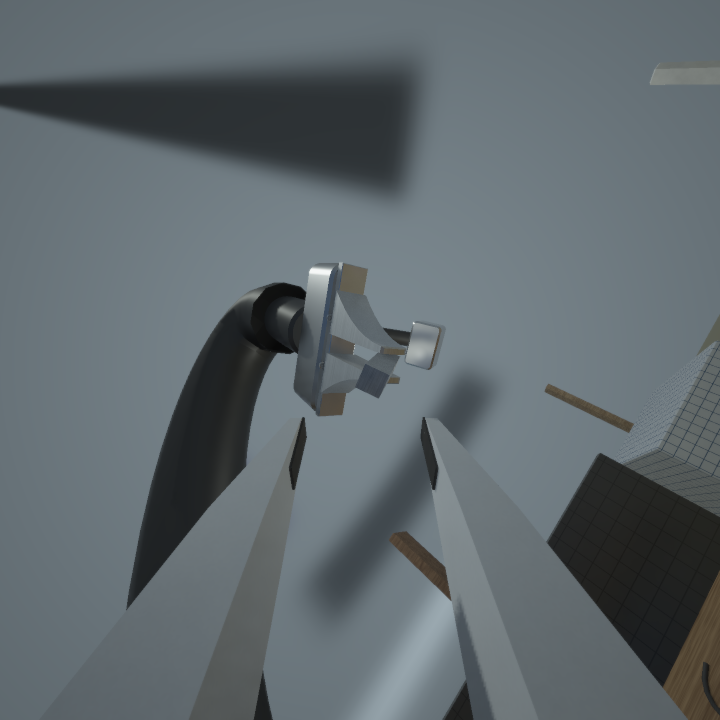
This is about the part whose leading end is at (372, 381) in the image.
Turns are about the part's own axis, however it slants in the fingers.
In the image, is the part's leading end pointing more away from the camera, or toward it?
Toward
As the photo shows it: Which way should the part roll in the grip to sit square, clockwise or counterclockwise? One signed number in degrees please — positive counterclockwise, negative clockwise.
13
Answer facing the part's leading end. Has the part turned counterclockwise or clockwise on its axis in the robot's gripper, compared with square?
Clockwise
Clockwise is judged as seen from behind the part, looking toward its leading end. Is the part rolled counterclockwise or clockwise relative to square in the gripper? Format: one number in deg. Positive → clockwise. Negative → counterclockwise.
-13
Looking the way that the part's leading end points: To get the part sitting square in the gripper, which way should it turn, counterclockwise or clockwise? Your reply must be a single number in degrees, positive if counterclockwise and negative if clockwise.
-13
